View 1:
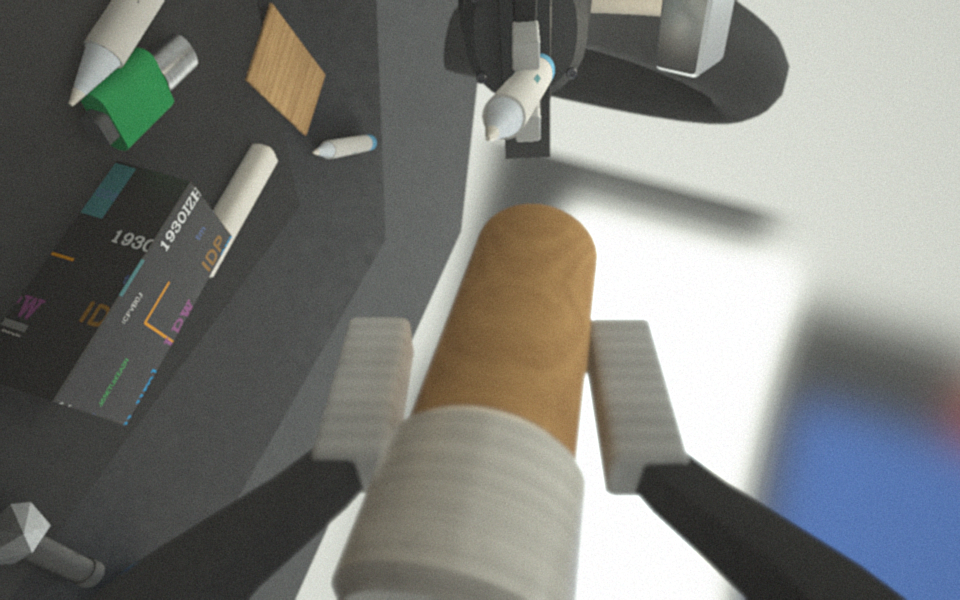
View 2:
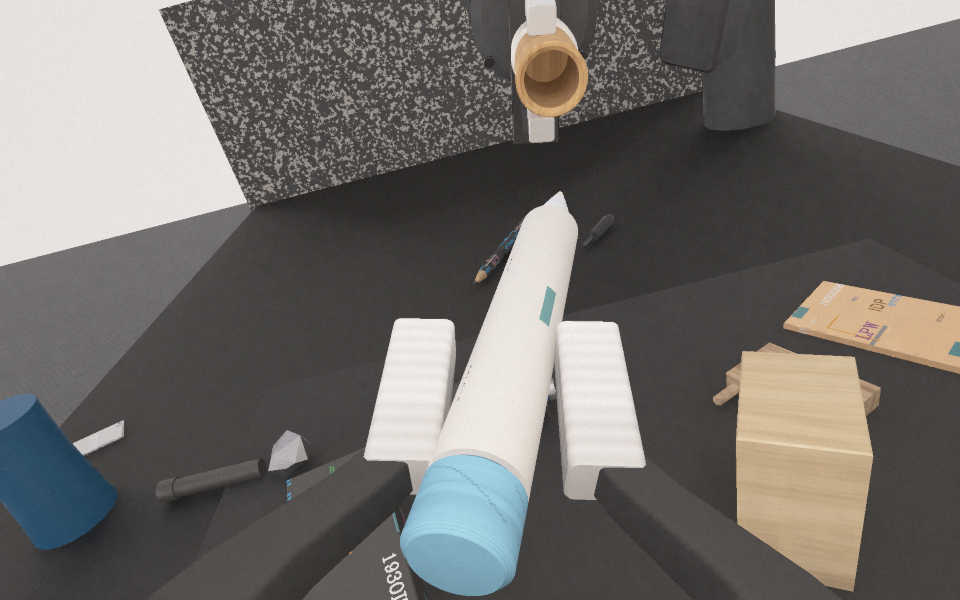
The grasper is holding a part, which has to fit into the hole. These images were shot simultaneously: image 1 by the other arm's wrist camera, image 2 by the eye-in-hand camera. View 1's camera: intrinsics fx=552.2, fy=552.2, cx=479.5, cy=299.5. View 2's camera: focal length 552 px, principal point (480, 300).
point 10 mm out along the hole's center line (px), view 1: (543, 224)
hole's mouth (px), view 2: (551, 80)
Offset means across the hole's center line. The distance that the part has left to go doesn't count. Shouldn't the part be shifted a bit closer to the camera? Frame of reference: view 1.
Yes
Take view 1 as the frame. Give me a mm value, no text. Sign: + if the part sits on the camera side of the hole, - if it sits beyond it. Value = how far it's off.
-6
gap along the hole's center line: 46 mm
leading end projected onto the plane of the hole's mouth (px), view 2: (549, 141)
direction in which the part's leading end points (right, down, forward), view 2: [0.23, -0.53, 0.82]
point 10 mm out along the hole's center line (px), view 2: (553, 87)
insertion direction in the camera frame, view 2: [0.05, -0.53, 0.84]
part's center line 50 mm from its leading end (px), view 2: (530, 296)
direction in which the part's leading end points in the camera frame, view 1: [-0.21, 0.51, -0.83]
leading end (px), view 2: (560, 193)
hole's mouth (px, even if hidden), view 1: (536, 255)
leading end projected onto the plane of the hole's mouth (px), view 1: (437, 246)
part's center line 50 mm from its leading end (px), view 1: (518, 97)
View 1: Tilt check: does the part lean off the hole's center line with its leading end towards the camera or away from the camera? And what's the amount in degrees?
towards, 10°
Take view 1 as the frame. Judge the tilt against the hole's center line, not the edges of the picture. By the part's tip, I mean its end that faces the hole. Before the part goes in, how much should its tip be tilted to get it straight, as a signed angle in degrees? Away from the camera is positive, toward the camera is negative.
+10°
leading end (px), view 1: (487, 138)
